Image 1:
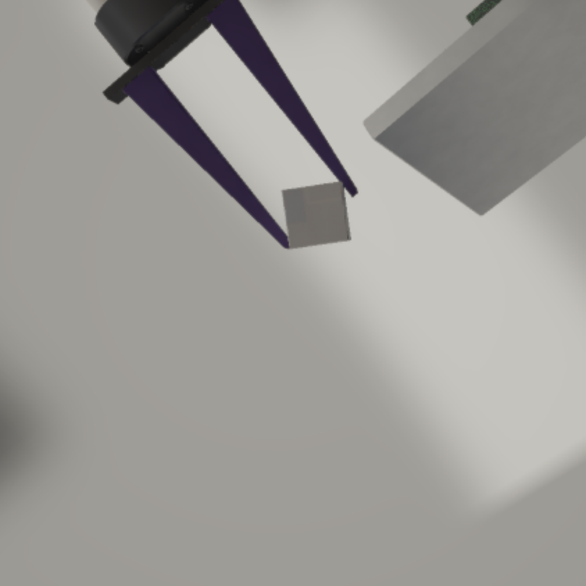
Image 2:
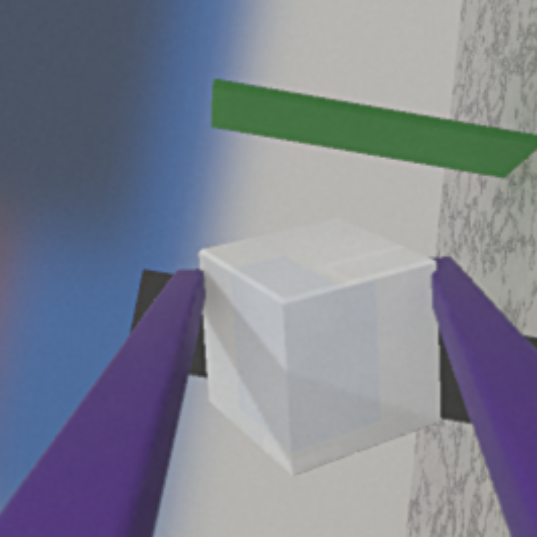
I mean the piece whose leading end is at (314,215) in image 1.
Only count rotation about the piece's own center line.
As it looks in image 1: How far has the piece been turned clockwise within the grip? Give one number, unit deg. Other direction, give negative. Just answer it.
31
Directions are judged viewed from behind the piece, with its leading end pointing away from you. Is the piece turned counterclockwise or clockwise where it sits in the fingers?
counterclockwise
